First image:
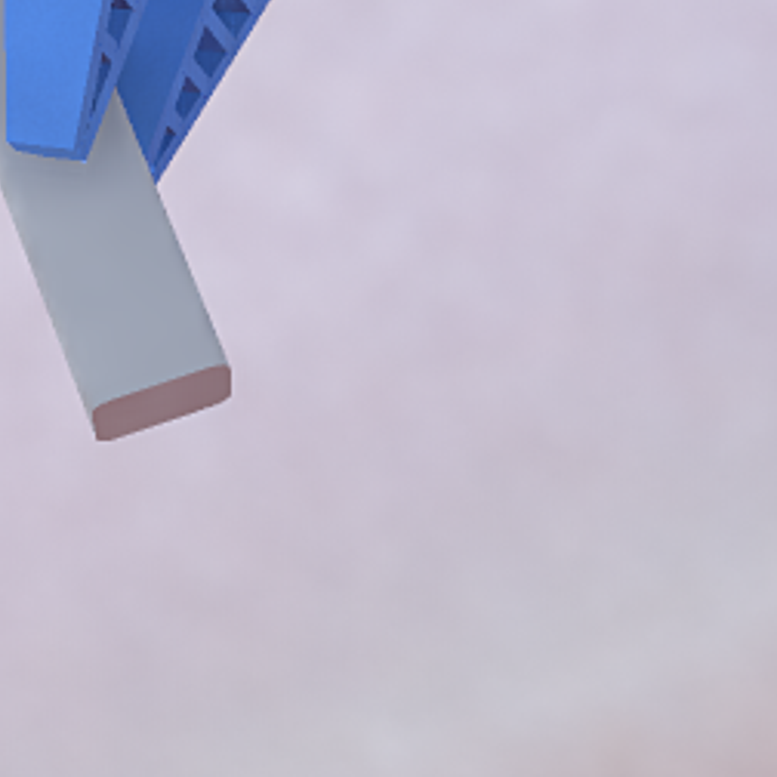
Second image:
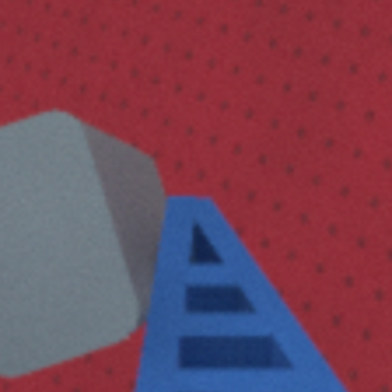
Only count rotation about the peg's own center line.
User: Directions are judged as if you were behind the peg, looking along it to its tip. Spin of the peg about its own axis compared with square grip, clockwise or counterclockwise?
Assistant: counterclockwise

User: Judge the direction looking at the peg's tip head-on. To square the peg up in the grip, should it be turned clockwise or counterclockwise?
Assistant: counterclockwise

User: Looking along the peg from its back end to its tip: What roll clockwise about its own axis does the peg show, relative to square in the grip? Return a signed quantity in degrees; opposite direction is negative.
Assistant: -19

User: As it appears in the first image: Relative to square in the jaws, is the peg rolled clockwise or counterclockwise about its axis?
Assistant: clockwise
